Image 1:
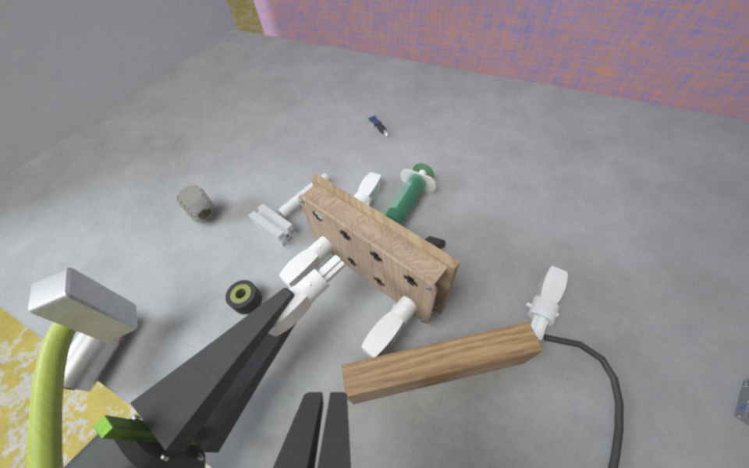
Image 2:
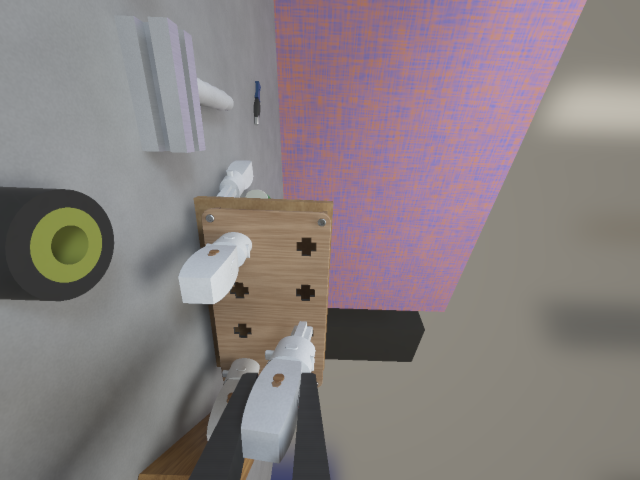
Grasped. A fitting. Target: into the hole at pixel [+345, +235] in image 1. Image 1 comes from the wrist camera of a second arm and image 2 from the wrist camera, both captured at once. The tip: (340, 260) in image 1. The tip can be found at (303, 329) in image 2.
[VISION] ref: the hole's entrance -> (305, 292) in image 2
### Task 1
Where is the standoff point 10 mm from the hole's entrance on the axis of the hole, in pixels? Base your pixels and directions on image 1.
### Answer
(336, 243)
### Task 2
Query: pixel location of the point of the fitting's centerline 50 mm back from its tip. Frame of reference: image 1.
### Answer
(289, 307)
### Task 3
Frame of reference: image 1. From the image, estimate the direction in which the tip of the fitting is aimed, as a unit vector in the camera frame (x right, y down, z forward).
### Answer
[0.72, -0.66, 0.22]
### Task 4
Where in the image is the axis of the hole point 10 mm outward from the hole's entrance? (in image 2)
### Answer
(304, 301)
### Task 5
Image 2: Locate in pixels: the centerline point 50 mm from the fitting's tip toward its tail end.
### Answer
(278, 397)
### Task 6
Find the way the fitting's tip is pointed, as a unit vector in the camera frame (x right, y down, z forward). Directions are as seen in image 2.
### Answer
[0.15, -0.23, 0.96]
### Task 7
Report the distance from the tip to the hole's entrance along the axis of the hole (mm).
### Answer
18.9 mm
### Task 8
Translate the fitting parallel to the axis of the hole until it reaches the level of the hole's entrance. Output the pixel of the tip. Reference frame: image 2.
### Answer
(305, 309)
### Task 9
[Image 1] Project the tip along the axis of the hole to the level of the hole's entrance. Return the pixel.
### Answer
(357, 243)
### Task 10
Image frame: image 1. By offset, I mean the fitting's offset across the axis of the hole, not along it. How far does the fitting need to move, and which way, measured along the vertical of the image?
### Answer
11.4 mm toward the top
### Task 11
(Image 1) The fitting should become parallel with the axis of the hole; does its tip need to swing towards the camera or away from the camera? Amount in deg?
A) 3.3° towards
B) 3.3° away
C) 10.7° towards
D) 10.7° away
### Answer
D
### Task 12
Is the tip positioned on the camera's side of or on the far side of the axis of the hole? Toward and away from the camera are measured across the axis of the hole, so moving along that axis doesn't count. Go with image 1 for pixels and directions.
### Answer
camera's side
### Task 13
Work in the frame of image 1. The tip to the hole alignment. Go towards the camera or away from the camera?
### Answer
away
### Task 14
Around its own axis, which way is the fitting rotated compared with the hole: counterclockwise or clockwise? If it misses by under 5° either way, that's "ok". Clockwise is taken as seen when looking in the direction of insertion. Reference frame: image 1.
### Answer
ok
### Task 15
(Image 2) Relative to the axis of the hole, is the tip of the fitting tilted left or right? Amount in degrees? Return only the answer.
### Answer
right, 8.7°
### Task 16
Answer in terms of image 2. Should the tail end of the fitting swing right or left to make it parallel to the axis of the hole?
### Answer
right
